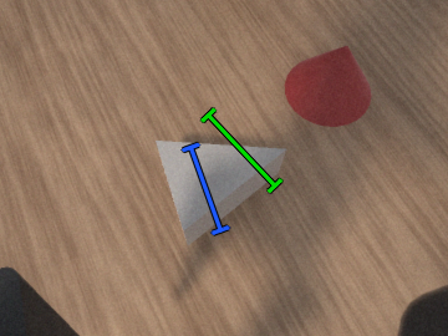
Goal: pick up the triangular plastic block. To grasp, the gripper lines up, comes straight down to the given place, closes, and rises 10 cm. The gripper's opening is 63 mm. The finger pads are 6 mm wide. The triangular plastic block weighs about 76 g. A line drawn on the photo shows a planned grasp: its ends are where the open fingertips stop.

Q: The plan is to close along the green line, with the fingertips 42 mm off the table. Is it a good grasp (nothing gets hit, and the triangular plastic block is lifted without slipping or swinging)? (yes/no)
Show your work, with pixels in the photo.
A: Open fingertips: (208, 115) and (274, 185)
Way in: clear.
Between the pads: nothing. They close 7 mm short of it.
Answer: no
